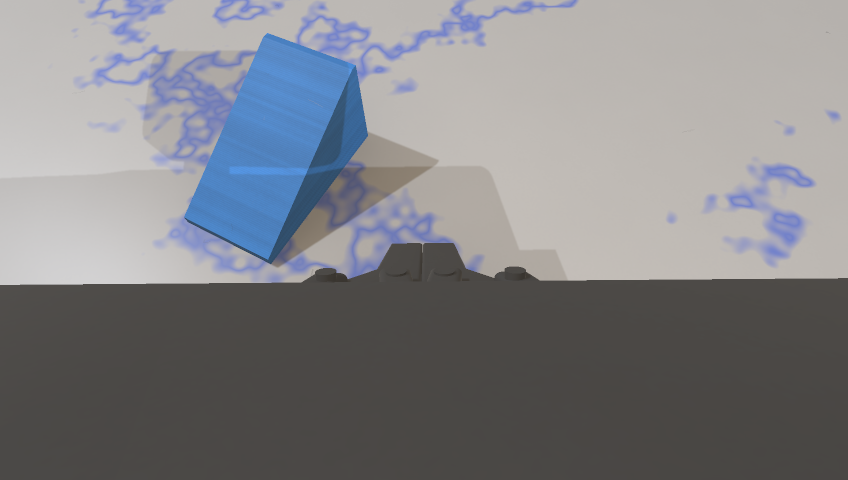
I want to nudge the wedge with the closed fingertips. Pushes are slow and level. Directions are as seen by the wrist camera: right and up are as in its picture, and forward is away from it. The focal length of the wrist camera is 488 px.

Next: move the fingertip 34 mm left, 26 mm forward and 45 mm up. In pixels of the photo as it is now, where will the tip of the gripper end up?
(320, 126)

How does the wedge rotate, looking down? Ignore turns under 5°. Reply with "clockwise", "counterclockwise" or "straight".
counterclockwise

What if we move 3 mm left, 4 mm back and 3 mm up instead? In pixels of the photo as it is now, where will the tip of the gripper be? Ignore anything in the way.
(410, 254)

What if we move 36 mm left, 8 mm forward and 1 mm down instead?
(301, 268)
